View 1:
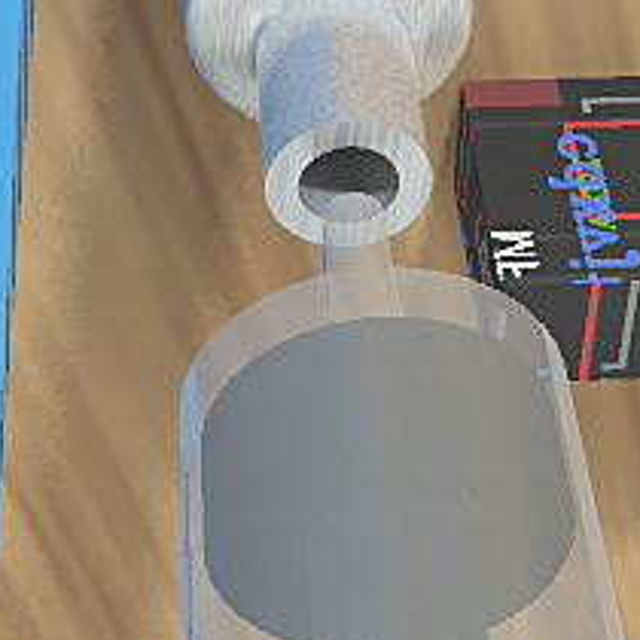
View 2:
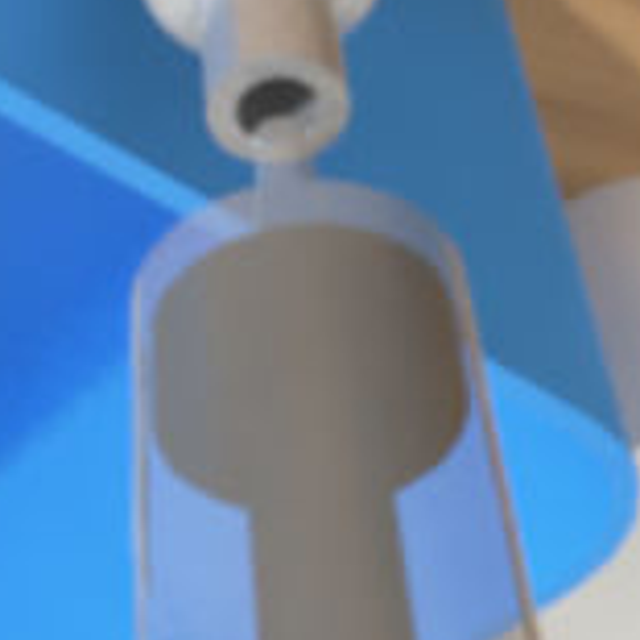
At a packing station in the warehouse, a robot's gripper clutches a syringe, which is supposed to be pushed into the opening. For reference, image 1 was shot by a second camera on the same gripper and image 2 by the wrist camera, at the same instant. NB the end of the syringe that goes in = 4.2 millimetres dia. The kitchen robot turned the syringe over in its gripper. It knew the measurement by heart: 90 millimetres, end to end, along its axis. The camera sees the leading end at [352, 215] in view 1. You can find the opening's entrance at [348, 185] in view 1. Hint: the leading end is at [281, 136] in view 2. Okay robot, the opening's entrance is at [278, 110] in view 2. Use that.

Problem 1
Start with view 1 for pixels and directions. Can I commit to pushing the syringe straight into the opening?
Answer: Yes. It's lined up and straight, so push it straight in.
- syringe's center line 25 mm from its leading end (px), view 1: [396, 596]
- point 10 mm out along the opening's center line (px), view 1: [363, 315]
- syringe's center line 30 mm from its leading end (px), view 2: [326, 547]
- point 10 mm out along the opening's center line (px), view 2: [290, 222]
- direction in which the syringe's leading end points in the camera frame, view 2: [-0.07, -0.63, 0.78]
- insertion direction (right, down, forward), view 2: [-0.07, -0.63, 0.78]
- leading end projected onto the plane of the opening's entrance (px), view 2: [278, 110]
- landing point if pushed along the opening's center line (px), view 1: [348, 185]
